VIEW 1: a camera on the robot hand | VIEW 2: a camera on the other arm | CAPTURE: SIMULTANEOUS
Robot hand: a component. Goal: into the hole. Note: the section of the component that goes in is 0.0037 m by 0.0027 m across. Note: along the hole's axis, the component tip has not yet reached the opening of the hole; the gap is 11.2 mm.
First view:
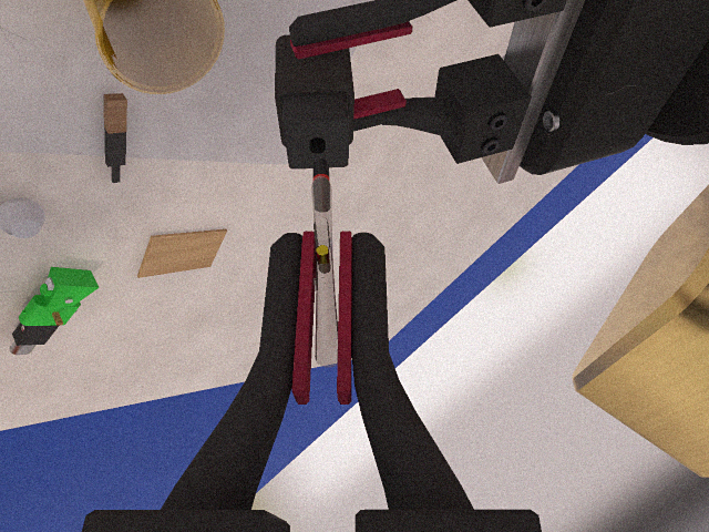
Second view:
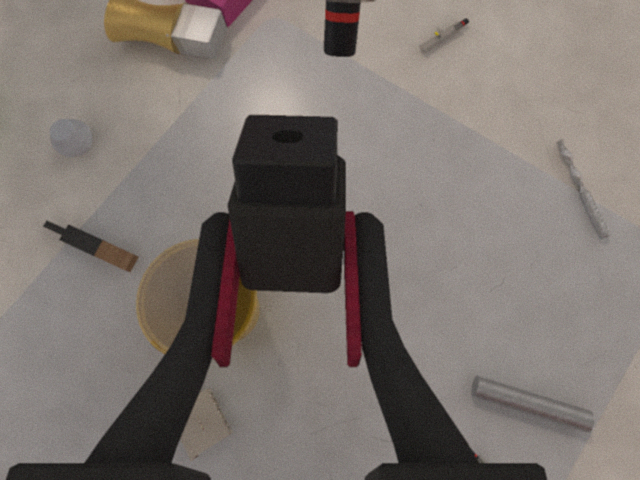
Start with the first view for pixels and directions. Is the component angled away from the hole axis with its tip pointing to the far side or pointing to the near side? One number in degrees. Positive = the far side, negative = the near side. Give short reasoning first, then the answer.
If it were straight, the component would be seen about 47° from end-on
It's seen about 45° from end-on
Its tail end leans 47 - 45 = 2° to the near side, so its tip points to the far side
Final answer: 2
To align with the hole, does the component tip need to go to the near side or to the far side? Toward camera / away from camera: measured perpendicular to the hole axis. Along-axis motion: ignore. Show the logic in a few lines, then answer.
The first view: tip at [320, 166], hole at [317, 145]
The second view: tip at [339, 52], hole at [288, 136]
Let g be the gap along the axis, d the offset away from the first view's camera, and s the offset to the right in the first view
s ≈ 0.4 mm
In the first view it looks 3.3 mm out along the axis: 0.7 g + 0.72 d = 3.3
In the second view it looks 6.2 mm across the axis (right is positive): -0.99 d - 0.13 s = 6.2
Solving: g = 11.2 mm, d = -6.3 mm
Final answer: far side
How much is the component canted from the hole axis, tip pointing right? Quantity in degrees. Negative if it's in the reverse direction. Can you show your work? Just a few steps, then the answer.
Tip at [320, 166]
30 mm back along its center line: [326, 327]
If it were straight, that would be at [329, 331]
The difference has a component of 2.3 px left
At about 7.47 px/mm, that's 2.3 / 7.47 = 0.3 mm
Its tail end leans asin(0.3 / 30) = 1° that way, so its tip points right
Final answer: 1
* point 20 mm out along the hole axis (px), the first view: [321, 230]
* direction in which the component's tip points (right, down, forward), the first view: [-0.07, -0.83, 0.55]
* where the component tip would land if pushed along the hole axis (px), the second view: [335, 139]
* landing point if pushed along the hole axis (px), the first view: [318, 119]
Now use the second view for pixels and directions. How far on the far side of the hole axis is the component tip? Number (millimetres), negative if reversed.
-0.9
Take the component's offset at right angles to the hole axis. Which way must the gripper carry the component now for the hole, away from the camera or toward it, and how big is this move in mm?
Away from the camera, 0.9 mm.
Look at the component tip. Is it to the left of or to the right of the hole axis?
right
